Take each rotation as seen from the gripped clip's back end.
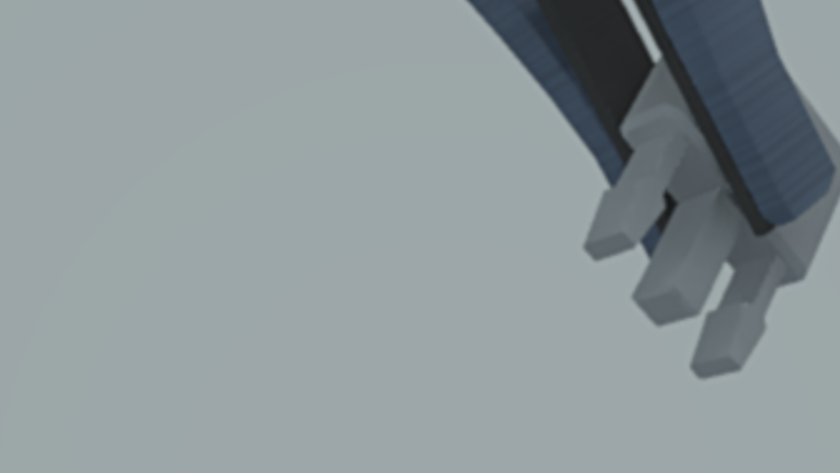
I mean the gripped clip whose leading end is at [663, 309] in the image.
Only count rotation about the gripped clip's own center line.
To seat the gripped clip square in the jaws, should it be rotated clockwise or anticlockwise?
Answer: clockwise
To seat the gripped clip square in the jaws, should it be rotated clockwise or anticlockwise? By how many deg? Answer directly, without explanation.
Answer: 4° clockwise
